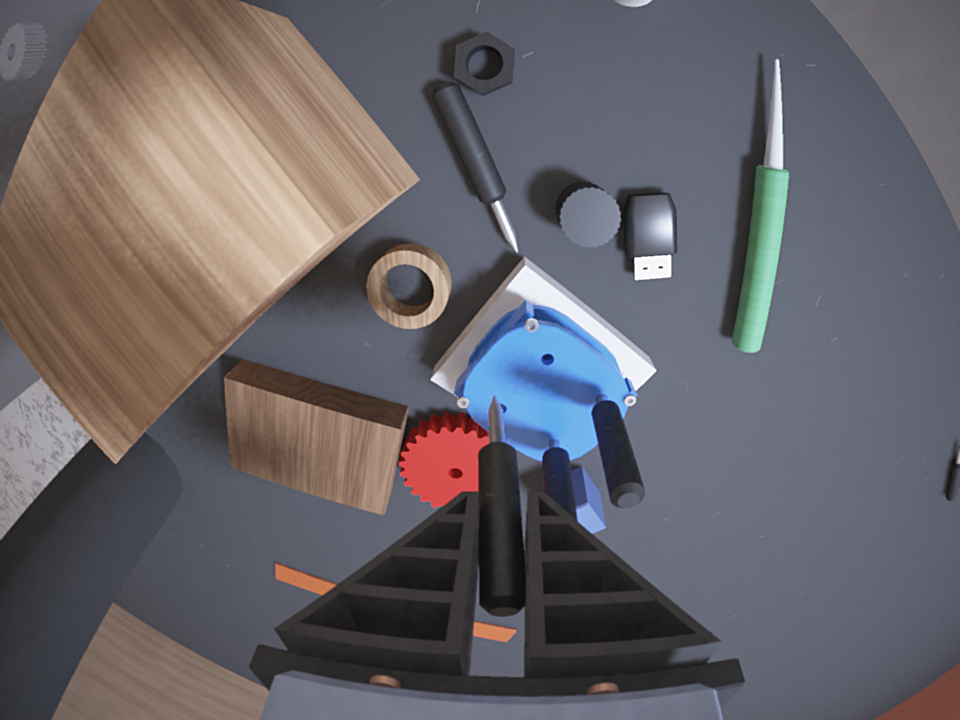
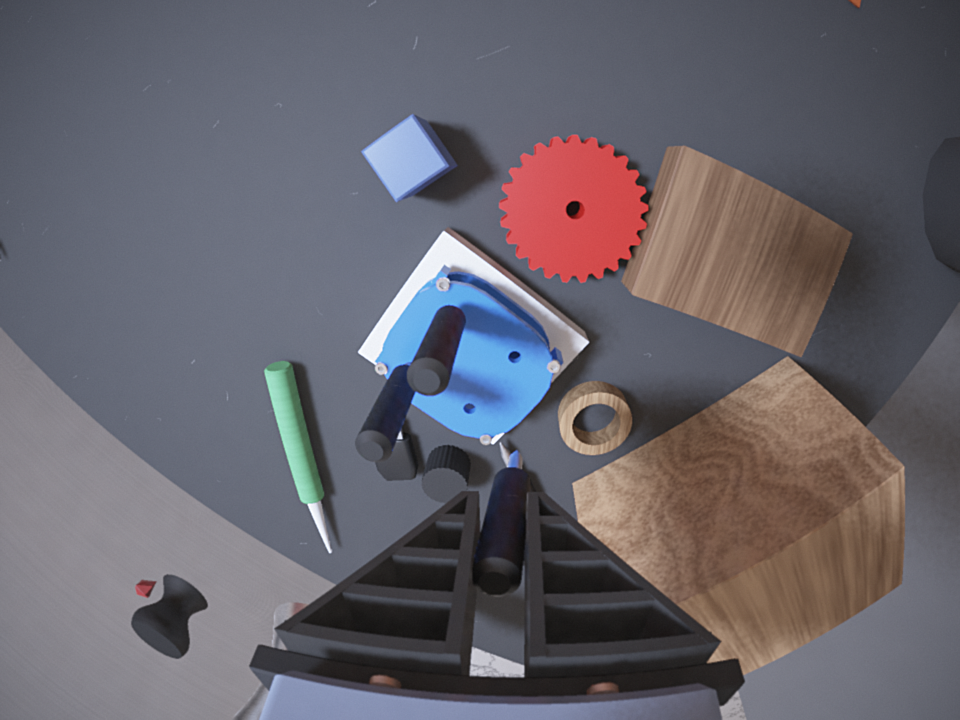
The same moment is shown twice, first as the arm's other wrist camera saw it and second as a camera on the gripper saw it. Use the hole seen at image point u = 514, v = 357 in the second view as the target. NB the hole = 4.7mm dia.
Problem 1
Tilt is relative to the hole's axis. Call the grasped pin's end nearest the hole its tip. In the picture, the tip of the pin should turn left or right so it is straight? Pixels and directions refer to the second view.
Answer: left

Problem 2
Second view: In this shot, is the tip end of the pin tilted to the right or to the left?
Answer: It's tilted to the right.

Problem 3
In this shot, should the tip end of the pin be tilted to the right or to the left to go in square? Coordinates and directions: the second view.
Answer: It should be tilted to the left.

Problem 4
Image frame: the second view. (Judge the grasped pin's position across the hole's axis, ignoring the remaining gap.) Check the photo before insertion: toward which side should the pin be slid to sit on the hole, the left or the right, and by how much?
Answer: The left, 0.7 mm

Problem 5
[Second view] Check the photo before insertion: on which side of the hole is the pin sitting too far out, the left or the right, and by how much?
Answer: The right, 0.7 mm

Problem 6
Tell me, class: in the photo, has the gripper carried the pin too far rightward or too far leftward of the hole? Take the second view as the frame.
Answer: It has carried it too far rightward.

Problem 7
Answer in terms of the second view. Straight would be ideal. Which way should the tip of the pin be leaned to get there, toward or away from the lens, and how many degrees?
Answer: Toward the lens, 12°

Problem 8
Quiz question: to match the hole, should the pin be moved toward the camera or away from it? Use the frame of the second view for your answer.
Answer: Toward it

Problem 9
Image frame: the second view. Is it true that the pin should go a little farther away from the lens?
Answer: No

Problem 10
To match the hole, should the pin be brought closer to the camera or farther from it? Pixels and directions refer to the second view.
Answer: Closer
